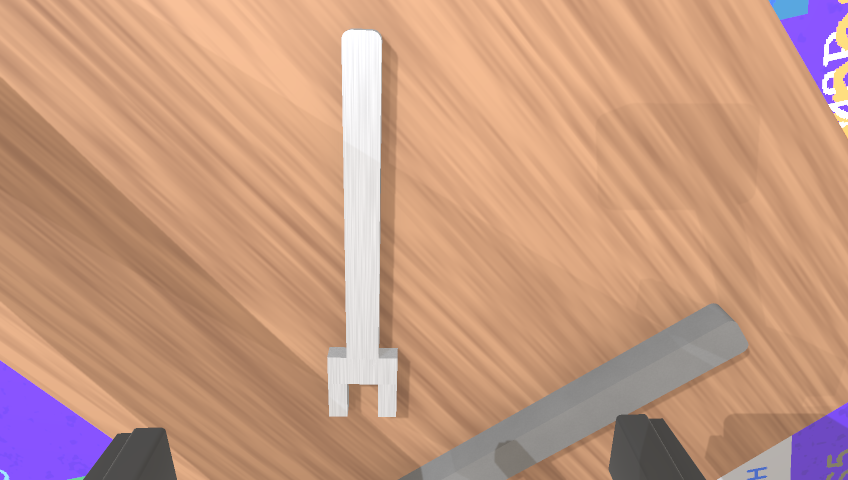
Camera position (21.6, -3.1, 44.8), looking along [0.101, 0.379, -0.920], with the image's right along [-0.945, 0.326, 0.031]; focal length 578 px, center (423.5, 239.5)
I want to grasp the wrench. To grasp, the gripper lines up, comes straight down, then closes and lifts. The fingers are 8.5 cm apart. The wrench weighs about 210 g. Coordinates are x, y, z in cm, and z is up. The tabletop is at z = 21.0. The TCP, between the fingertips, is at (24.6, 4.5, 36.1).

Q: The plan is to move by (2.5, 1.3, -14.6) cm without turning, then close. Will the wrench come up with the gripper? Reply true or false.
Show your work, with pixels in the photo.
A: Open fingertips: (259, 248) and (453, 244)
Their height above the table: 0.5 cm
Way in: clear.
The fingers overlap it by 0.4 cm from their tips.
Width at the pads: 1.5 cm
Once gripped, the pads press on it head-on.
Weight: about 210 g
Center of mass: (362, 263), 0.9 cm horizontally from the middle of where it's gripped
The pads can hold that.
Answer: true

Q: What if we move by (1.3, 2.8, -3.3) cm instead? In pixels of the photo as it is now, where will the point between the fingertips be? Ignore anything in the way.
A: (386, 449)

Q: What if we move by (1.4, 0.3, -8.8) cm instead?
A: (364, 278)

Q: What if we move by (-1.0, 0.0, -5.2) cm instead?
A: (431, 301)

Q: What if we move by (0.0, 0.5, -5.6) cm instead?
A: (403, 320)
